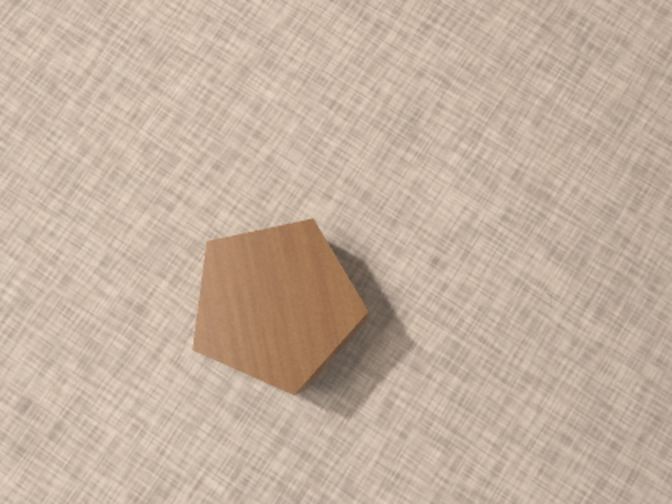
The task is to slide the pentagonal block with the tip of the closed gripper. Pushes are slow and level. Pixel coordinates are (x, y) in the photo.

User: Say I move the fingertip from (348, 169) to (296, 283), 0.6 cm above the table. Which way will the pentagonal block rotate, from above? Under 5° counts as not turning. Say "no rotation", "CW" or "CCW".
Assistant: no rotation
